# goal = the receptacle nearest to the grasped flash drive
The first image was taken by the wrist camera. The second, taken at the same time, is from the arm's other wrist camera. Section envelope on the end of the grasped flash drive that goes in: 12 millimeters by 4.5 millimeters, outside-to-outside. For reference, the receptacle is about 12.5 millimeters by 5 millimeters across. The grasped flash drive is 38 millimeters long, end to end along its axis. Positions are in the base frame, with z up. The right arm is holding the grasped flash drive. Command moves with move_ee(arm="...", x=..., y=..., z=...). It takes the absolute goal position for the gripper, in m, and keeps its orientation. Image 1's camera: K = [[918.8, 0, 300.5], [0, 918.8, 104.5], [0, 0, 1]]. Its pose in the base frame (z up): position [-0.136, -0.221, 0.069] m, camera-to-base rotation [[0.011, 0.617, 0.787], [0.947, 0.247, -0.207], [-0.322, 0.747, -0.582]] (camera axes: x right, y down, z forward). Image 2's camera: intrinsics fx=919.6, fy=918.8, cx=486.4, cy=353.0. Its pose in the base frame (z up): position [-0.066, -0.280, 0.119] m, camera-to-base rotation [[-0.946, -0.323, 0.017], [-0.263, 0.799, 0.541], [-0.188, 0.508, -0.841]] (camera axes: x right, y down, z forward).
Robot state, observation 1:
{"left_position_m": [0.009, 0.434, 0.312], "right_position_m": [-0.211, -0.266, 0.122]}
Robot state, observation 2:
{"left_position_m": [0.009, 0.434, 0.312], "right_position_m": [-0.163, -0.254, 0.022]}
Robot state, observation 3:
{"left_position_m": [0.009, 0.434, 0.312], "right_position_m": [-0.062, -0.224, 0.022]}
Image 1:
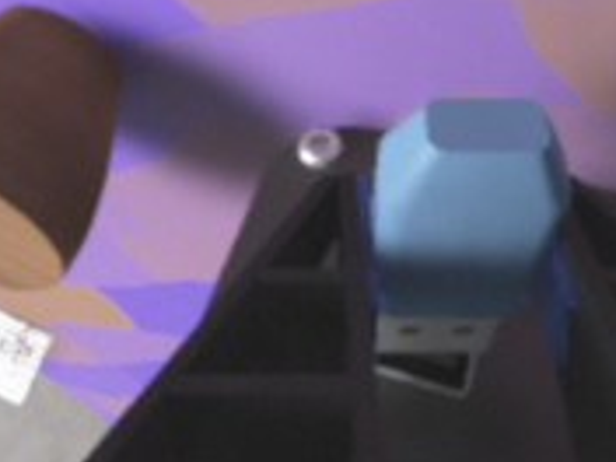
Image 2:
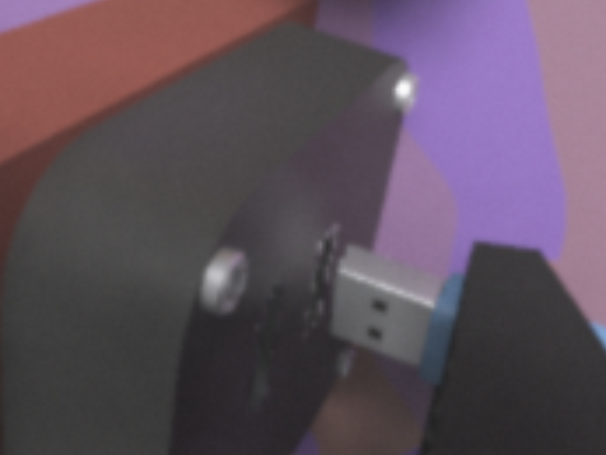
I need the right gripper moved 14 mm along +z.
move_ee(arm="right", x=-0.062, y=-0.224, z=0.036)
